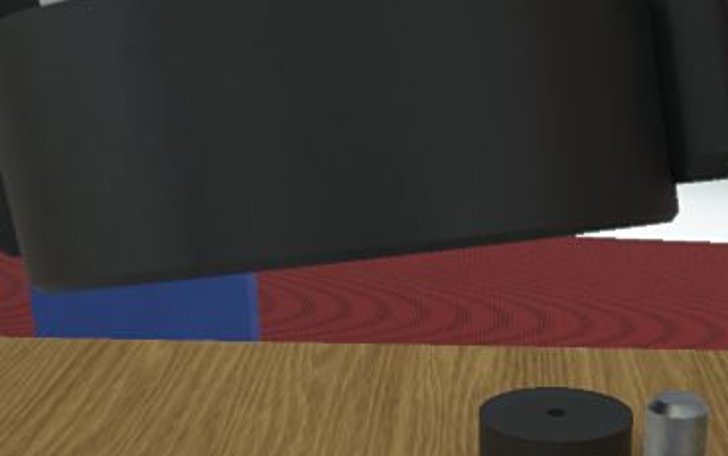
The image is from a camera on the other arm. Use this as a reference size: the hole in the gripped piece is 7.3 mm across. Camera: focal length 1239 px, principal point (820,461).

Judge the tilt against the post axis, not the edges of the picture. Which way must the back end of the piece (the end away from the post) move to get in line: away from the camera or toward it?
Toward it

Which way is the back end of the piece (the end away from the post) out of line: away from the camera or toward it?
Away from the camera

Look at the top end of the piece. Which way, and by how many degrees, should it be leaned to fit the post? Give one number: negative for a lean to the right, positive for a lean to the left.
-9°

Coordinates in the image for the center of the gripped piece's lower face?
(381,255)

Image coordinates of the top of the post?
(678,397)

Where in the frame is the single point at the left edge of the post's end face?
(656,397)

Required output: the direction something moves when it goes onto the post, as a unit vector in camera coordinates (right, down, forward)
[-0.10, 0.92, 0.38]

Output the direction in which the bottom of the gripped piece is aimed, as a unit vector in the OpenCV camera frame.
[0.11, 0.97, 0.21]

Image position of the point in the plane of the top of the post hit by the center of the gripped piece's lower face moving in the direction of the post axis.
(385,374)

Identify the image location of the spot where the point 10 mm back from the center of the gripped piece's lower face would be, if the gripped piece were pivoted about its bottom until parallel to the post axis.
(376,136)

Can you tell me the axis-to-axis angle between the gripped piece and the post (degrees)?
16
